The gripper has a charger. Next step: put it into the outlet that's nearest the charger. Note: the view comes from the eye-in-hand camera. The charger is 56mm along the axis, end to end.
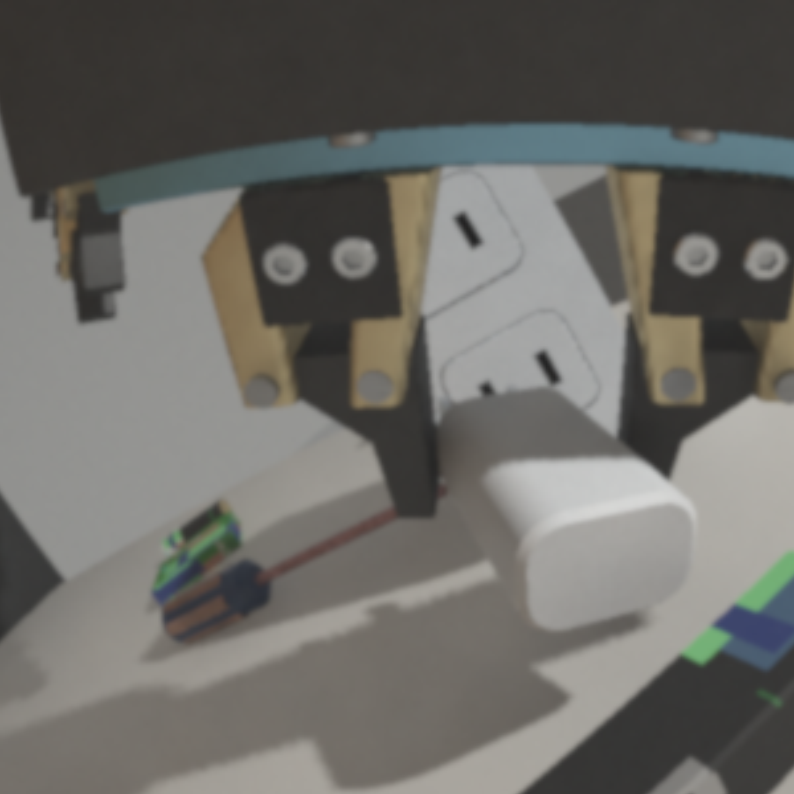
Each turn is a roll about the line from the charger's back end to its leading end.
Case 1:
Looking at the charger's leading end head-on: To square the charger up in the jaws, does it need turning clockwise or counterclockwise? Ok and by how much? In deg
counterclockwise, 2.0°
